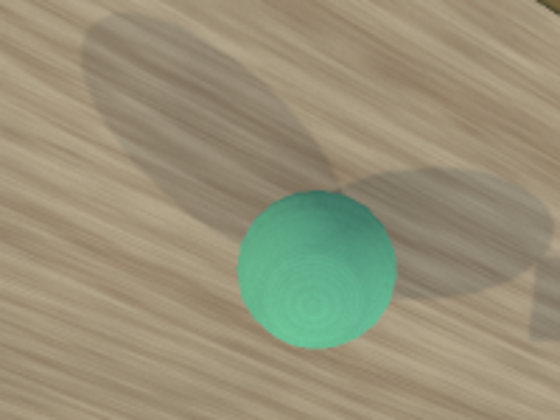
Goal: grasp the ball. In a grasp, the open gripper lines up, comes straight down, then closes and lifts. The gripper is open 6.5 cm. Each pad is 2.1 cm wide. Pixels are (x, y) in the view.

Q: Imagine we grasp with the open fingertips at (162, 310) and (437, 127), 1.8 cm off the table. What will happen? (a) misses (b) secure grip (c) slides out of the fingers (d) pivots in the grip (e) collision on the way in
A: b
